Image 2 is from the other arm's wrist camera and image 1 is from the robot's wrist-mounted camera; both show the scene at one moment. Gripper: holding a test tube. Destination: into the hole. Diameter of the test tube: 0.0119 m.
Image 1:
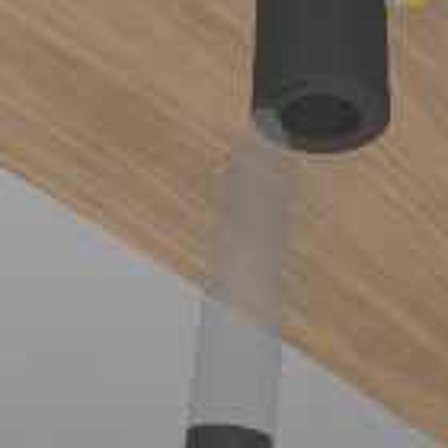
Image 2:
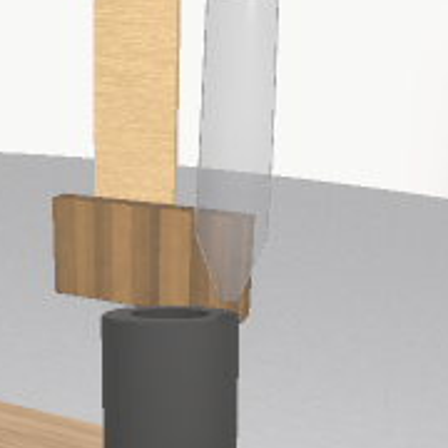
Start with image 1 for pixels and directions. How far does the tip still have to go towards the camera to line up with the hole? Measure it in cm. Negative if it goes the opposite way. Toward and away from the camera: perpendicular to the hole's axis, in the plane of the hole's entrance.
-0.4
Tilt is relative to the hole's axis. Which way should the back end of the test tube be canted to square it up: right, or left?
It should be canted right.
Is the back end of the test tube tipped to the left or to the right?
left
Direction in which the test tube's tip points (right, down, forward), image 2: [-0.05, 0.99, 0.16]
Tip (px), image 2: (227, 300)
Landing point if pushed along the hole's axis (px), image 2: (227, 312)
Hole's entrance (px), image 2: (170, 313)
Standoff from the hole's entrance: 0.2 cm
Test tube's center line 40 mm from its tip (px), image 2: (240, 58)
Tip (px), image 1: (265, 113)
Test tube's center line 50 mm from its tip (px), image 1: (232, 415)
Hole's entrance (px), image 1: (320, 118)
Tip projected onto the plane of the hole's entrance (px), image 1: (266, 103)
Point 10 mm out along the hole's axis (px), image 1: (320, 170)
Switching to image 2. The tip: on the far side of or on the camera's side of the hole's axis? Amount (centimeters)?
Far side, 0.1 cm
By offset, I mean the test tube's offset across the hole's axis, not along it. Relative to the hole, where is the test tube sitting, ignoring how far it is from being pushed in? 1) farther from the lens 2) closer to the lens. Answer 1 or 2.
1
